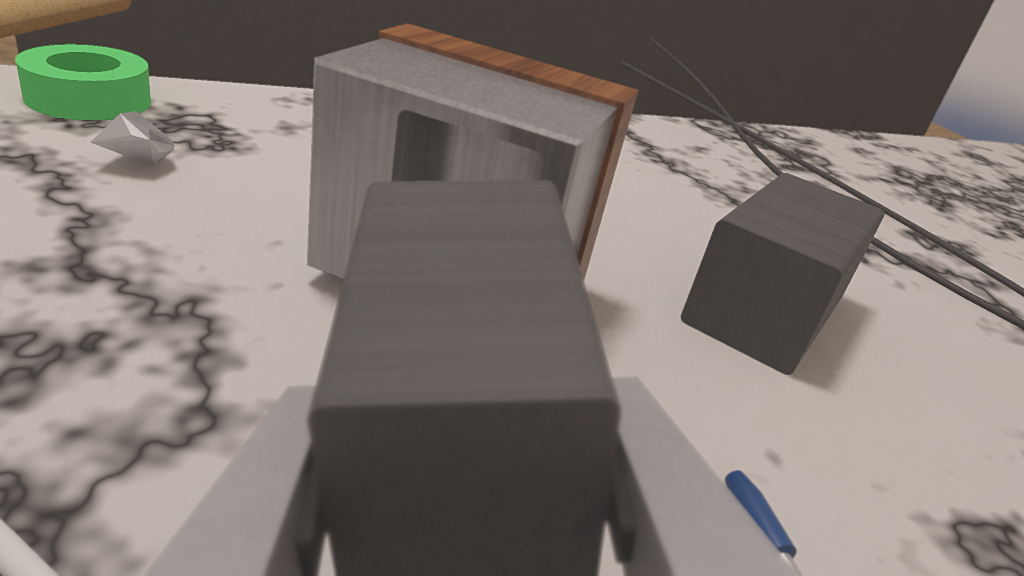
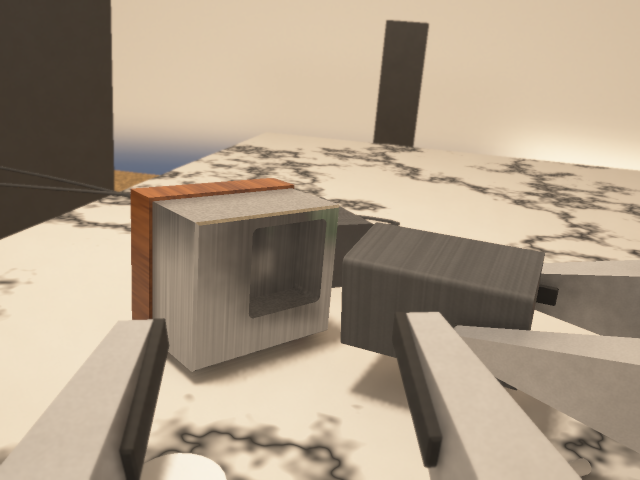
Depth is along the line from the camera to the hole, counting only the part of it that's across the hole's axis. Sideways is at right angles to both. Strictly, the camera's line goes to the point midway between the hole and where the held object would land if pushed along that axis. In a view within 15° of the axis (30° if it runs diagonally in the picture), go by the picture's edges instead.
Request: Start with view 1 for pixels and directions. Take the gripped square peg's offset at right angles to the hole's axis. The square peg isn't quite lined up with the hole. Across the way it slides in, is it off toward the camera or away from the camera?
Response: toward

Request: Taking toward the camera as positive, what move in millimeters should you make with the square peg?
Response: -8.7 mm

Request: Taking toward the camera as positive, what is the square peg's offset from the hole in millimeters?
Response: 8.7 mm

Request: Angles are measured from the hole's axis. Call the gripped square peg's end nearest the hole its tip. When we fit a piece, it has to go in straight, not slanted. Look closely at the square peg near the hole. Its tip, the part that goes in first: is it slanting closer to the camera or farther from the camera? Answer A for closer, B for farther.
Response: B

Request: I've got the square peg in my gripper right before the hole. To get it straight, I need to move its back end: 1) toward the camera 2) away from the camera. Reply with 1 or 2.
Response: 2

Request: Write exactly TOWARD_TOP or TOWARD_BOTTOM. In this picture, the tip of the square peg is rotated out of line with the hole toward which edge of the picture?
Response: TOWARD_TOP

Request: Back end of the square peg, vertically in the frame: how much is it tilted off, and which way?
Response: 20°, down

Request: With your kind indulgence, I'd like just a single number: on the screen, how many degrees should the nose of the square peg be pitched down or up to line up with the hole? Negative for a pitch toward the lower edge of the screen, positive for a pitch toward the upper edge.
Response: -20°

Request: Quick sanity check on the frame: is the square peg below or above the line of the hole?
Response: Below

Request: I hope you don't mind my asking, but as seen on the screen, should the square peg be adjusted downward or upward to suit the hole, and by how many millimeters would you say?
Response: Upward, 11.4 mm

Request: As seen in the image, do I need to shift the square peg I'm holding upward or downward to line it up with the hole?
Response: upward

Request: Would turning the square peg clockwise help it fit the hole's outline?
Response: Yes.

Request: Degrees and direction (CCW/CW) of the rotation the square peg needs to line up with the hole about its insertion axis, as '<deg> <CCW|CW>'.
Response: 10 CW
